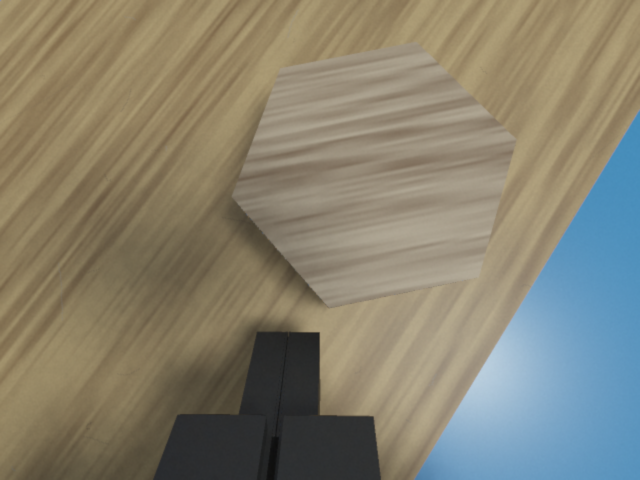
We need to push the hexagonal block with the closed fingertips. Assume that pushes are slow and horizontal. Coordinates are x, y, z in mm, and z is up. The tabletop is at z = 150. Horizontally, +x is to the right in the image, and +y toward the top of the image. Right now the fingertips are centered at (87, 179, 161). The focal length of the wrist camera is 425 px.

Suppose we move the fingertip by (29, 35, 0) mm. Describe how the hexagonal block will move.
It slides, and turns counterclockwise by about 25° (seen from above).
